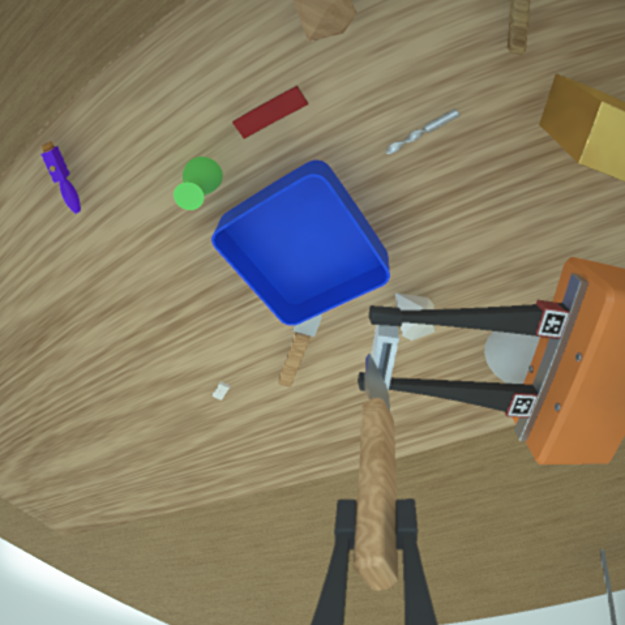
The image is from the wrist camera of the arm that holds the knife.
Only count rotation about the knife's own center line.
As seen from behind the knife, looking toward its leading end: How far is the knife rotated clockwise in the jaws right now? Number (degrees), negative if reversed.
-23

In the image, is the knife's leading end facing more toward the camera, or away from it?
Away
